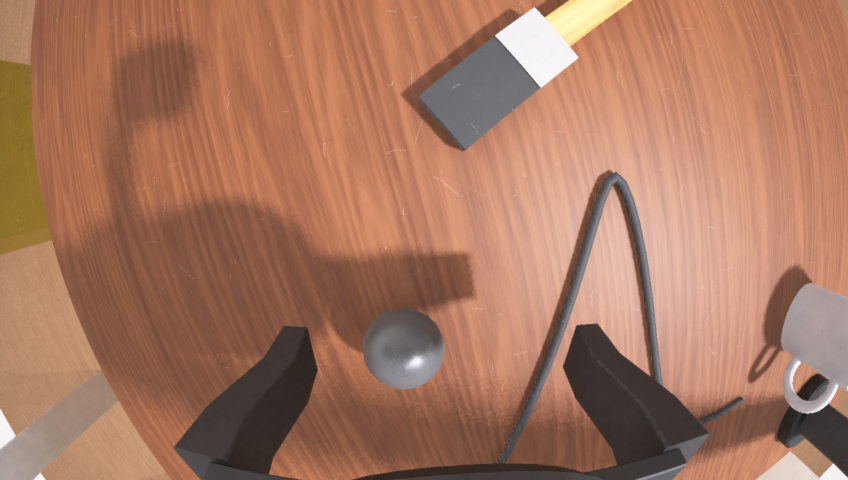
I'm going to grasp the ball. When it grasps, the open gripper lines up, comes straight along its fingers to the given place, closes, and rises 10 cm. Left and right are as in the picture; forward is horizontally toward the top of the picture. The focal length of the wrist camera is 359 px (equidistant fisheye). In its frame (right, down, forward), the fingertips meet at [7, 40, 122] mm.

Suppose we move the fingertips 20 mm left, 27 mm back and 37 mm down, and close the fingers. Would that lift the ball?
Yes

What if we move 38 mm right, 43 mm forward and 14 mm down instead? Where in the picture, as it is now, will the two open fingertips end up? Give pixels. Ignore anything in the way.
[416, 224] and [647, 227]

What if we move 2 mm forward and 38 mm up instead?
[275, 406] and [616, 399]

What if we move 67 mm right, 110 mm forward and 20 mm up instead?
[521, 5] and [751, 67]

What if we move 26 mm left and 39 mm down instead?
[284, 308] and [485, 311]
